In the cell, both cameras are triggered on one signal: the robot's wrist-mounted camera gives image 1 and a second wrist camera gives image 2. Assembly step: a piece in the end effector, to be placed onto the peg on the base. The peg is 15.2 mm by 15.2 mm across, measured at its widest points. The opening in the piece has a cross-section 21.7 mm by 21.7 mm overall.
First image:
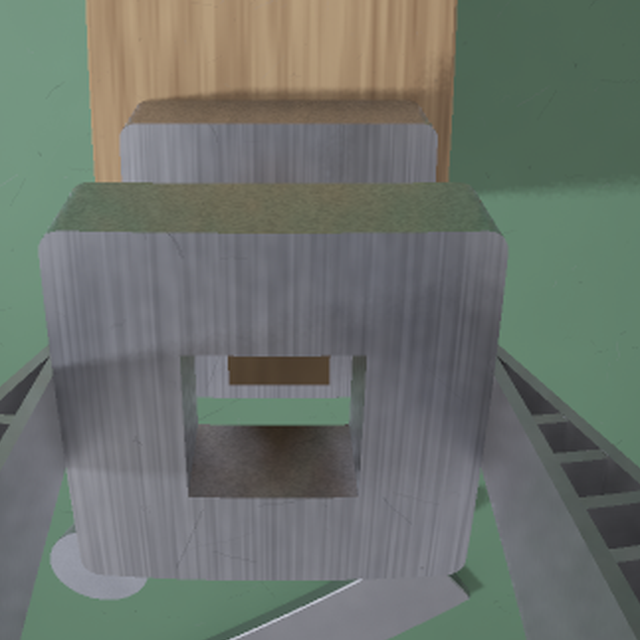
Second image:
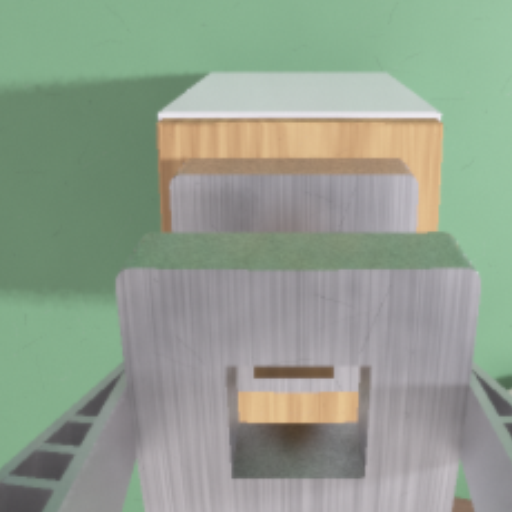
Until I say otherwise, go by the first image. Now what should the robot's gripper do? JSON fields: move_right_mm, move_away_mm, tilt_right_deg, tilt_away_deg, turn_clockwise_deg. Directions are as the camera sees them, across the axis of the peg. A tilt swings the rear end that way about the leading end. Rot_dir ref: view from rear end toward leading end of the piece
{"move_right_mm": 0.8, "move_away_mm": 1.5, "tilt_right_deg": 0, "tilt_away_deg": 0, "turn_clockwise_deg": 0}
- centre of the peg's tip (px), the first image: [279, 342]
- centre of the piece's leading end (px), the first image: [273, 361]
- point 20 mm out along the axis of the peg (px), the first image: [280, 419]
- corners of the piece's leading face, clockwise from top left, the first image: [68, 181], [478, 181], [444, 500], [102, 500]
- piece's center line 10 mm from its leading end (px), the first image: [273, 401]
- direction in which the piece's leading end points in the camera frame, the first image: [0.00, -0.25, 0.97]
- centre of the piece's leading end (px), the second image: [298, 372]
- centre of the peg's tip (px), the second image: [293, 344]
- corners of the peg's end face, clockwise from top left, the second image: [252, 307], [335, 307], [333, 378], [254, 378]
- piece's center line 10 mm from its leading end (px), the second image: [298, 403]
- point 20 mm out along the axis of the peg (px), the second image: [293, 402]
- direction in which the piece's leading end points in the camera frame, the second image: [0.00, -0.24, 0.97]
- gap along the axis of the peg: 8 mm
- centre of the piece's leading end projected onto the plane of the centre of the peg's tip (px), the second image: [298, 351]
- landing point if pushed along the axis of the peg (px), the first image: [273, 333]
